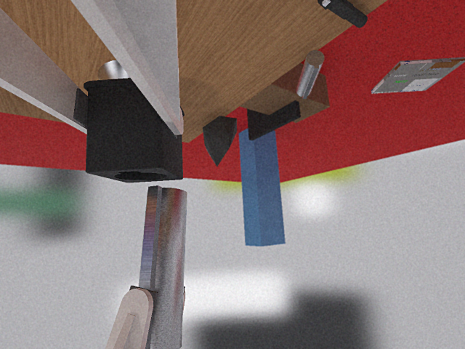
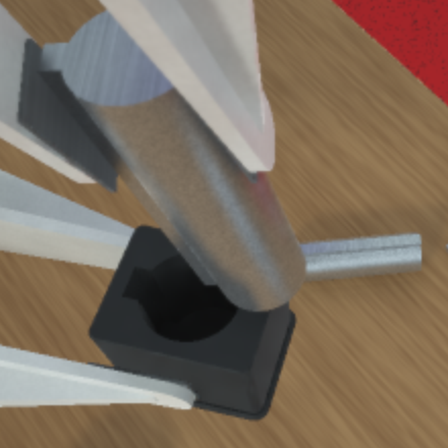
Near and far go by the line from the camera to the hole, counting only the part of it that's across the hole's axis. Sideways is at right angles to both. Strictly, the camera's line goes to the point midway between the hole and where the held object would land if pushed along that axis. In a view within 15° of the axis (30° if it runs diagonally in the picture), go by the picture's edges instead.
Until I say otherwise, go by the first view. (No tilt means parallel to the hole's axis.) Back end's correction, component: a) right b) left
a
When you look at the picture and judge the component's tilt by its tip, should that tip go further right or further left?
The tip should go further left.
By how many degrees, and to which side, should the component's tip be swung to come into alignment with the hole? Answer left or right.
5 degrees, left
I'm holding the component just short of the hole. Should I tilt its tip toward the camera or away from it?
Toward the camera.
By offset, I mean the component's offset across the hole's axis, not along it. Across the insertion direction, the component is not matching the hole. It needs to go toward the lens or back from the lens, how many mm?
Toward the lens, 11.3 mm.
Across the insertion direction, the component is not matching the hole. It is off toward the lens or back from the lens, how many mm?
Back from the lens, 11.3 mm.
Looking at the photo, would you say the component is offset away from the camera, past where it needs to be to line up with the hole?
Yes
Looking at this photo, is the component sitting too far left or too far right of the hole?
It's sitting too far right.
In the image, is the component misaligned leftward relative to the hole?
No
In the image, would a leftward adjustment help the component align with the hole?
Yes
